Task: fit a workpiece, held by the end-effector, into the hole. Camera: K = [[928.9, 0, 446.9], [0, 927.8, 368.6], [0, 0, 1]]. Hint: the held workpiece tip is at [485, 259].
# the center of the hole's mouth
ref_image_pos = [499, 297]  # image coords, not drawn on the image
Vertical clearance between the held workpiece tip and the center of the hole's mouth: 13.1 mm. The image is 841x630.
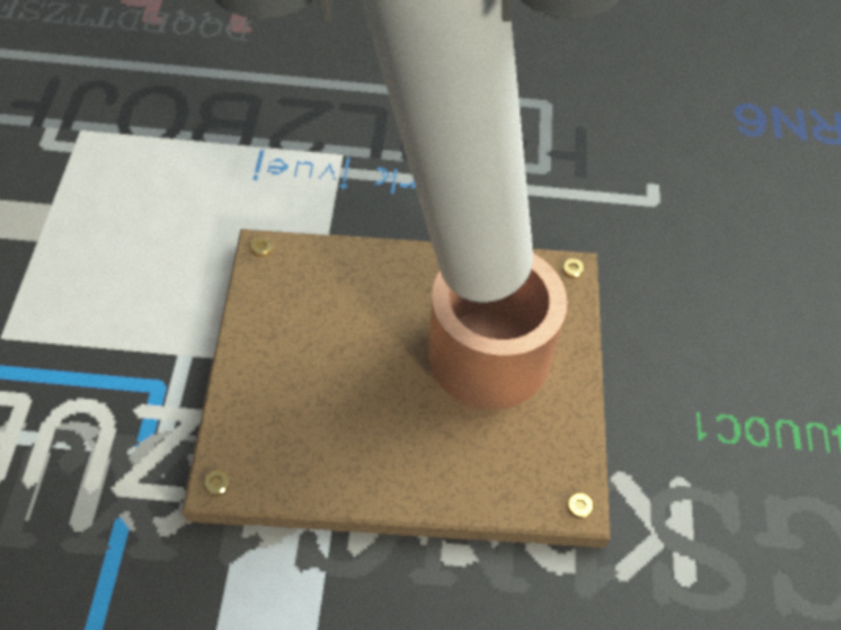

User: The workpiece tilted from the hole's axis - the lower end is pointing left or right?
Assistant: Right

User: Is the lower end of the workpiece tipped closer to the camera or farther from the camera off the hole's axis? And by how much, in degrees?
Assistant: Farther, 10°

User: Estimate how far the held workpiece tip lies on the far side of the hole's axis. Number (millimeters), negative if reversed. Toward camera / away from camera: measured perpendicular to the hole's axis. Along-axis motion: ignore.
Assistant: -2

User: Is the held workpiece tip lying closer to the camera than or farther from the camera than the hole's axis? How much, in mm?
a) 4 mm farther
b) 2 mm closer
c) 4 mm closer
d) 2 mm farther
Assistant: b
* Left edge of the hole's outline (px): [449, 289]
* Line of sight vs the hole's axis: 36°
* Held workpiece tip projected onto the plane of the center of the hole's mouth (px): [479, 303]
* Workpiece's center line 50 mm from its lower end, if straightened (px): [521, 8]
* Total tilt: 14°
